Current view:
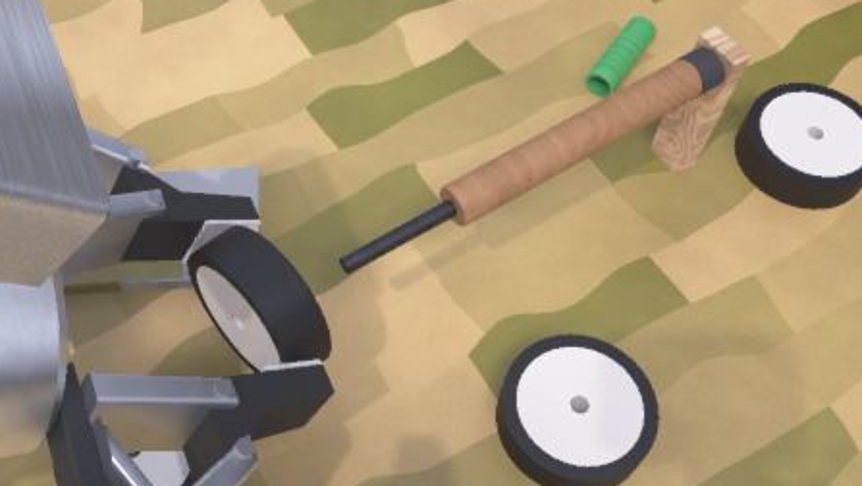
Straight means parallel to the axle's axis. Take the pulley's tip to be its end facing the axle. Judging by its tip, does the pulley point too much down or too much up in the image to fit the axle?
up

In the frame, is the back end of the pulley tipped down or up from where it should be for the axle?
down

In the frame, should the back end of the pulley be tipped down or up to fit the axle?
up

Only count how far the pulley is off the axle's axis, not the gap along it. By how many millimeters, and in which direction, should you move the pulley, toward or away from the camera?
7.5 mm toward the camera

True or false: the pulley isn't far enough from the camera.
False

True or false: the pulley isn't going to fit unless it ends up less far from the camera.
True

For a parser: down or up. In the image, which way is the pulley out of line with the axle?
up

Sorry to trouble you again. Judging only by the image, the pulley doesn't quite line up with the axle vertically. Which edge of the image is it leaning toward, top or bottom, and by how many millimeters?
Top, 2.4 mm

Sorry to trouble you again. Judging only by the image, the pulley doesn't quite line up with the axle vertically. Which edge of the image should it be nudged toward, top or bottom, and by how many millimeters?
Bottom, 2.4 mm

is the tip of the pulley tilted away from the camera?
yes

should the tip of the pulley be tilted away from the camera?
no

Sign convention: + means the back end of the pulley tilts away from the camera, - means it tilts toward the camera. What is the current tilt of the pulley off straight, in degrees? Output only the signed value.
-7.8
